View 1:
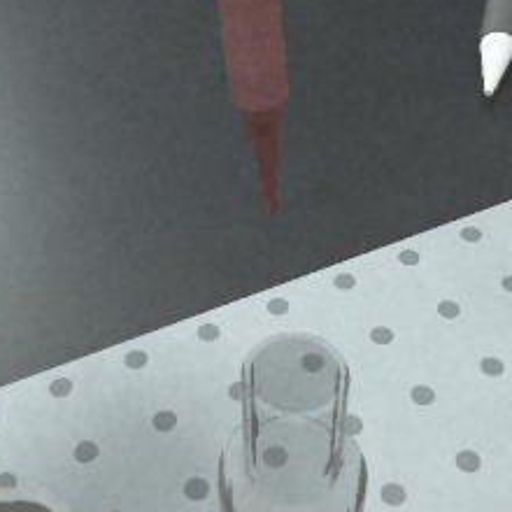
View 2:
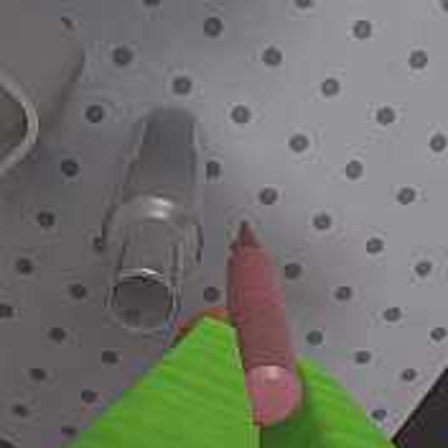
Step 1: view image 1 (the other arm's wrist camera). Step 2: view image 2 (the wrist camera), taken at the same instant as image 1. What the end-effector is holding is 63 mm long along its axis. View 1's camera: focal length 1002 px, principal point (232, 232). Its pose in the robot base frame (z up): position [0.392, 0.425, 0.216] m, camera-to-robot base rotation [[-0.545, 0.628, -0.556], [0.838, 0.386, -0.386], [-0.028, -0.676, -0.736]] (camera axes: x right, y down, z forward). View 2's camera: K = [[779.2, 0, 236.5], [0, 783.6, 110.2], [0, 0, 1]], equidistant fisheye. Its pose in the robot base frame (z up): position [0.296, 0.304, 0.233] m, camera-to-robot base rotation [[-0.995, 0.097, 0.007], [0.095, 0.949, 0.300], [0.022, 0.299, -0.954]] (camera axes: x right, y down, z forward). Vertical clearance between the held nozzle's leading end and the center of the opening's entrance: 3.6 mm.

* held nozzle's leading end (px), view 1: (273, 213)
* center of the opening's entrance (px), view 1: (295, 374)
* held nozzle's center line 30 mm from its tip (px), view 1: (254, 53)
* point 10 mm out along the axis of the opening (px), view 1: (296, 332)
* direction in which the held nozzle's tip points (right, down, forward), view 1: [0.11, 0.73, 0.67]
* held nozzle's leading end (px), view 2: (244, 224)
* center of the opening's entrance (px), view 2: (141, 303)
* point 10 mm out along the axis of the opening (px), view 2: (137, 330)
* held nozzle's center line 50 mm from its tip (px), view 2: (260, 350)
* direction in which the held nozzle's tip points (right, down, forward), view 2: [-0.03, -0.19, 0.98]
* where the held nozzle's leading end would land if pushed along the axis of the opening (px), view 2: (243, 216)
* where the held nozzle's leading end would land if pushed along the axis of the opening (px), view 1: (272, 228)
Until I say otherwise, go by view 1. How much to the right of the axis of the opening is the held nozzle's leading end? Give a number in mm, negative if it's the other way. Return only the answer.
-3.7
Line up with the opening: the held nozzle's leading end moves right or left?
right
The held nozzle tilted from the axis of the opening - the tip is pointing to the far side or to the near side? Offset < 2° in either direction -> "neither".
near side
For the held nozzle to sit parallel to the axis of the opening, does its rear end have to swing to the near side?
yes
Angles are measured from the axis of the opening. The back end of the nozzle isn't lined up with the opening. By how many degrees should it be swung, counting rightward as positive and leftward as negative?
+5°
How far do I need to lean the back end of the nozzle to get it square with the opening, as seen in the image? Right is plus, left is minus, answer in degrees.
5°
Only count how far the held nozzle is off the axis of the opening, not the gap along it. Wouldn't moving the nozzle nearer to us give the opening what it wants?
Yes
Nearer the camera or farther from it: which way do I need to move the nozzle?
Nearer the camera.
